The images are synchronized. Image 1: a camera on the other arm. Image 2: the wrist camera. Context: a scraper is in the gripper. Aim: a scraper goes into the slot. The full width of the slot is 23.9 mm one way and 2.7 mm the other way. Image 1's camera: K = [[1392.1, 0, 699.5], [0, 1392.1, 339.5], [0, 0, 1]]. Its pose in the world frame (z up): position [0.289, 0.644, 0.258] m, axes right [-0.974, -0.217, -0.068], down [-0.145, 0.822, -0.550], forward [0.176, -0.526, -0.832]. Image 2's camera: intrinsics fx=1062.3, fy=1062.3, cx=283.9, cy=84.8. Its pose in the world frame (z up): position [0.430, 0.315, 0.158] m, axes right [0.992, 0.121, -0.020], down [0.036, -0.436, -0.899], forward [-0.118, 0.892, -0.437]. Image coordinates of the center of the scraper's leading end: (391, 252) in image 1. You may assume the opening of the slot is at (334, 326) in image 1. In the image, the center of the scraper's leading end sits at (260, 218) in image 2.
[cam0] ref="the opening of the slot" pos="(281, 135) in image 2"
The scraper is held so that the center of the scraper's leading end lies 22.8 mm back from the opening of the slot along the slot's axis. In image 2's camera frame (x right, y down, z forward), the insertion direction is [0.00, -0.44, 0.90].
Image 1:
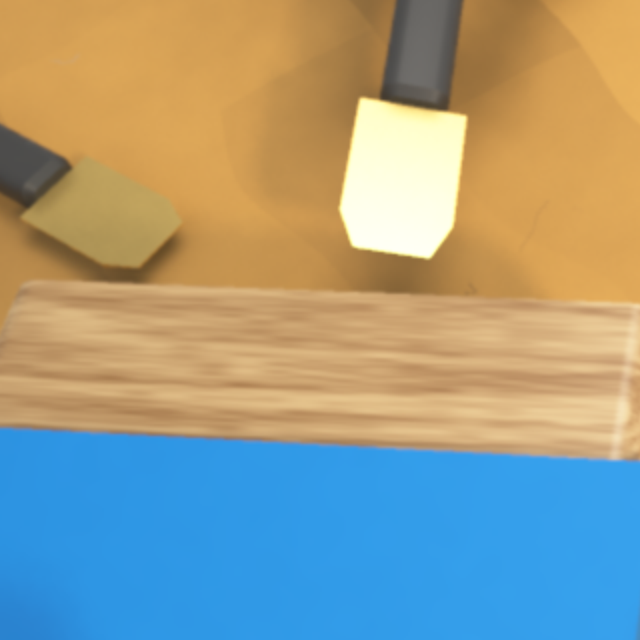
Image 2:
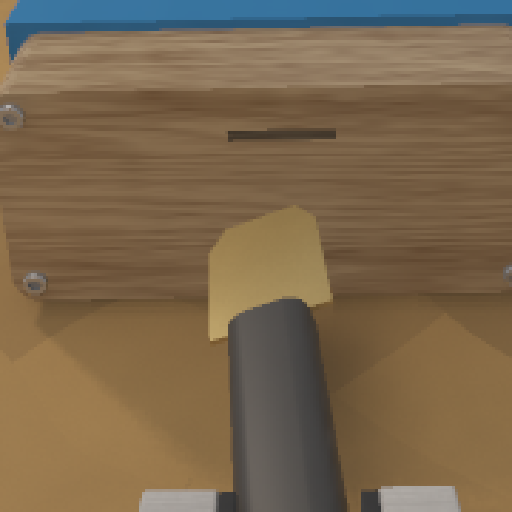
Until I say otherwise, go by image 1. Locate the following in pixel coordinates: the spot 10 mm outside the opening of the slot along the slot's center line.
(346, 283)
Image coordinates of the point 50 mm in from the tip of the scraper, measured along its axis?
(420, 60)
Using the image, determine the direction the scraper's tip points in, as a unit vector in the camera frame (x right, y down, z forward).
[-0.02, 0.87, -0.49]
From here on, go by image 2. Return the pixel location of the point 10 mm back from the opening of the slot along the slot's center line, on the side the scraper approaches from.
(281, 157)
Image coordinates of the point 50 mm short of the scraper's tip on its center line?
(276, 372)
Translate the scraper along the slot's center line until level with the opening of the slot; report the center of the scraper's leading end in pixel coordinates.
(262, 162)
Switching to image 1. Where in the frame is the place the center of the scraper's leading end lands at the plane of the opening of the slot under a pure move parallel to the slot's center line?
(366, 346)
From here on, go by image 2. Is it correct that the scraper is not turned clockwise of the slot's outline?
Yes
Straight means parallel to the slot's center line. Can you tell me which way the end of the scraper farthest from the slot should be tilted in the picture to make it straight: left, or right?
Left
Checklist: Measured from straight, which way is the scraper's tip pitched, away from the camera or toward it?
The tip is pitched 4° away from the camera.
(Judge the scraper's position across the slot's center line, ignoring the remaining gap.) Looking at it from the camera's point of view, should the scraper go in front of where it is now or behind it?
front
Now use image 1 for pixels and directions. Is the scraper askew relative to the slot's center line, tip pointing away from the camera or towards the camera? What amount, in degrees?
away, 2 degrees
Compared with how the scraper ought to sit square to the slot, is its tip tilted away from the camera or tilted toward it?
Away from the camera
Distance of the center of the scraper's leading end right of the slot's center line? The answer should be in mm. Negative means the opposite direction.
7
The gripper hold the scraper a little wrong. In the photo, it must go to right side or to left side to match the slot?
Left side
